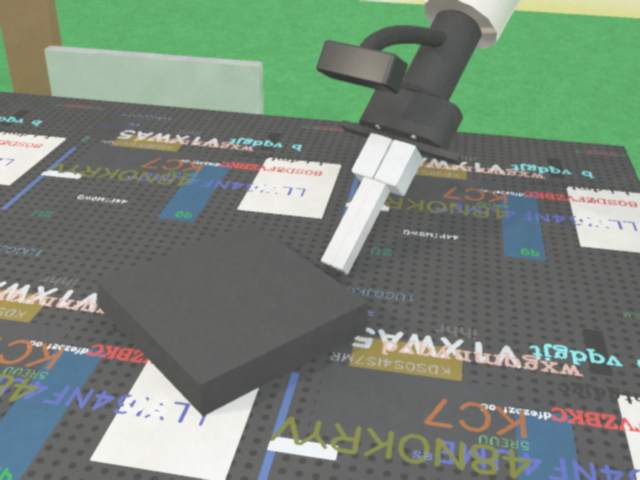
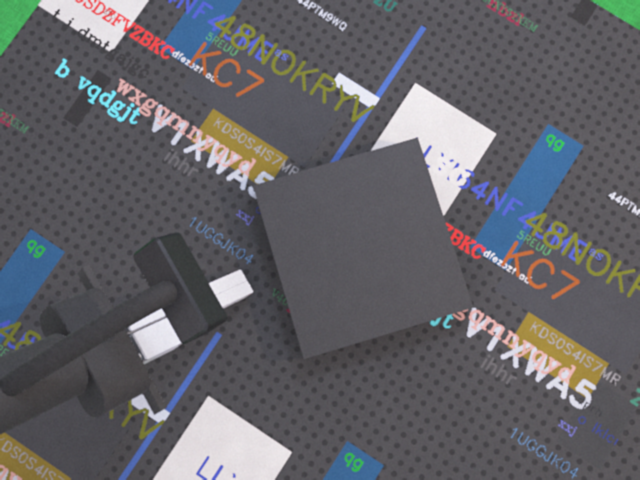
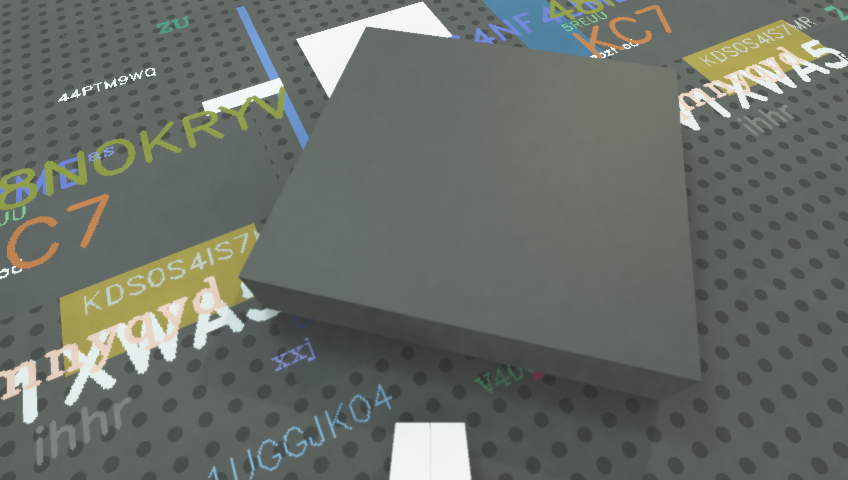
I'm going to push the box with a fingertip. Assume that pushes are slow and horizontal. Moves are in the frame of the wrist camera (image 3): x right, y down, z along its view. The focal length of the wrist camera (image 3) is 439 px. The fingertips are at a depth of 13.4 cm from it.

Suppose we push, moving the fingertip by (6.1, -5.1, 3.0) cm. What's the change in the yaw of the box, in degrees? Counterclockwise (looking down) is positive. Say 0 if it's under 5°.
26

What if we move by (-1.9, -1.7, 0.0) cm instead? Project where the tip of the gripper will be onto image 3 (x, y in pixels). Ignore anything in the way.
(366, 382)

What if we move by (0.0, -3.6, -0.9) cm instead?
(430, 326)

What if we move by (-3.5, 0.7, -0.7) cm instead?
(309, 473)
